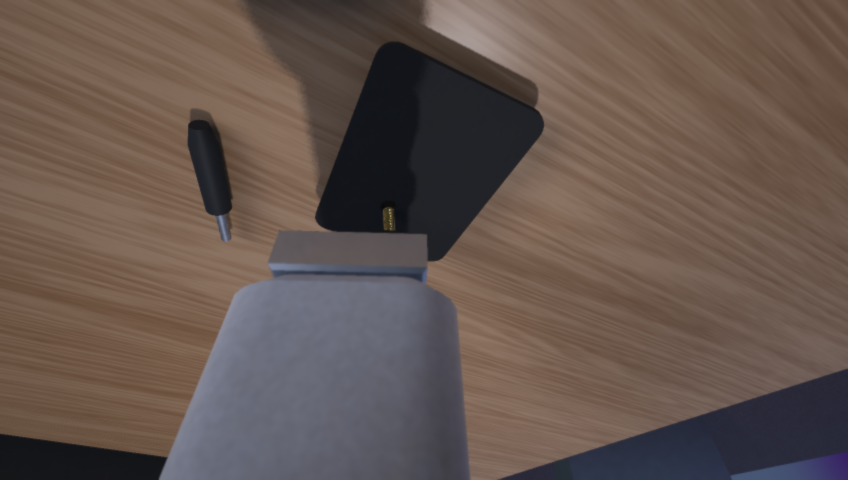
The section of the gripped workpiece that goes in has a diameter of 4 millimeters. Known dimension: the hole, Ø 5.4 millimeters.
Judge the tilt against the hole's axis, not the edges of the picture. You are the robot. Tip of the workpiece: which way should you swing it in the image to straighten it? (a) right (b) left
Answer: a
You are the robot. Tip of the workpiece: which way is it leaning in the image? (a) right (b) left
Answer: b
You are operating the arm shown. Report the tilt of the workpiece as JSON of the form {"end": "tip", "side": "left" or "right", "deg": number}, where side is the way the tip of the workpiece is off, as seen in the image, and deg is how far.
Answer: {"end": "tip", "side": "left", "deg": 8}
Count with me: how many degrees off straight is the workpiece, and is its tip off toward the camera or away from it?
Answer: 14 degrees, toward the camera.
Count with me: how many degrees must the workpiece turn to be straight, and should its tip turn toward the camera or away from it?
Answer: 14 degrees, away from the camera.
